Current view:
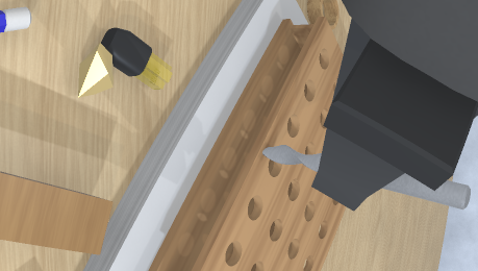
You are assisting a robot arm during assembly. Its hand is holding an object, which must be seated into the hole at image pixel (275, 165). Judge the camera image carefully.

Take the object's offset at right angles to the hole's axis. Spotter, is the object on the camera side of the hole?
Yes
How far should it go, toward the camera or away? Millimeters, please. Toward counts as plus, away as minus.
-7.9 mm
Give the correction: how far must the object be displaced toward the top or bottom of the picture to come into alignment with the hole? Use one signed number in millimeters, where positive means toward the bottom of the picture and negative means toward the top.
+6.0 mm
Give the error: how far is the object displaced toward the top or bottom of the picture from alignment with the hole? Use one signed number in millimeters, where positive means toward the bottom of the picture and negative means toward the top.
-6.0 mm
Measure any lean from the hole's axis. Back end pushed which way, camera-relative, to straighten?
Away from the camera.
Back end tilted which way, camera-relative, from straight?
Toward the camera.
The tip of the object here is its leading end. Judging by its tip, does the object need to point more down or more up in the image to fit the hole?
down
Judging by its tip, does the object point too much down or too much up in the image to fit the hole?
up
